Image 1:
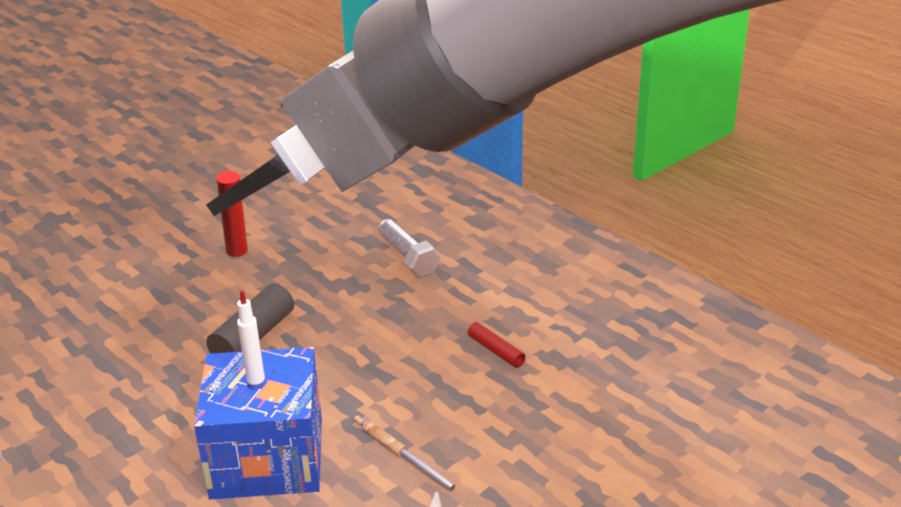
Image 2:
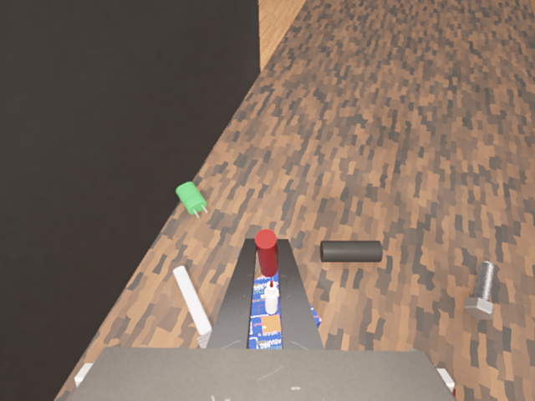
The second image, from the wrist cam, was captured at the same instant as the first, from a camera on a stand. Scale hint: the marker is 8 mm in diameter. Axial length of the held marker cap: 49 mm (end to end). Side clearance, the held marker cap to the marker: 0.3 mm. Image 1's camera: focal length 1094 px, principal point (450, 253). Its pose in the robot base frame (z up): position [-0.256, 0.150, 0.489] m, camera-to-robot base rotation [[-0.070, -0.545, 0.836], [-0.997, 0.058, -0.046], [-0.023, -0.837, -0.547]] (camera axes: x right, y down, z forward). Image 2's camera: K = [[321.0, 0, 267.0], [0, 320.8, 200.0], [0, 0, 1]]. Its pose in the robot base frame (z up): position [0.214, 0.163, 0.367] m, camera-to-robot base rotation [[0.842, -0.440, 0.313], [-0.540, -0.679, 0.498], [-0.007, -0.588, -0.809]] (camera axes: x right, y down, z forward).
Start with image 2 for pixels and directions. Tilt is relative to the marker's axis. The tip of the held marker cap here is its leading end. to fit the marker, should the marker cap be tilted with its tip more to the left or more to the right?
left
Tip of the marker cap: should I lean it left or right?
Left.
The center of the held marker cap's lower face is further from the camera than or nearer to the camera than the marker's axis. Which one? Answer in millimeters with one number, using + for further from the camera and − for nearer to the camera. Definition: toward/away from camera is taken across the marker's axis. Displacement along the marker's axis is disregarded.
-2.6
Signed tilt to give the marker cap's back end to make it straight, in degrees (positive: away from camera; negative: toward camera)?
+4°
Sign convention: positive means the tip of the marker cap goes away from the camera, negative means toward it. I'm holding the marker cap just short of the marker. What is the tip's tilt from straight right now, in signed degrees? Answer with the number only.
4
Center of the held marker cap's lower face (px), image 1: (236, 251)
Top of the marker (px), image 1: (241, 291)
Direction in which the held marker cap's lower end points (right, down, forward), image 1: [-0.02, 0.80, 0.60]
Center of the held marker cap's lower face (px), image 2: (269, 269)
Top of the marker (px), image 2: (271, 281)
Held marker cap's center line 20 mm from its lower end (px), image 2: (267, 258)
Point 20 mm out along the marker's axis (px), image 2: (271, 271)
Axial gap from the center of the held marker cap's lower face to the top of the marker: 29.4 mm
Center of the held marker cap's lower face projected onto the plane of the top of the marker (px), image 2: (269, 284)
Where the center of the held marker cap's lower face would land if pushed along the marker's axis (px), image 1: (243, 293)
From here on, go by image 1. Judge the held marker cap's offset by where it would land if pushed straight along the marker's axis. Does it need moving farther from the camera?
Yes.
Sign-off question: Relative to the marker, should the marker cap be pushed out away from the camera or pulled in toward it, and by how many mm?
Out away from the camera, 3.1 mm
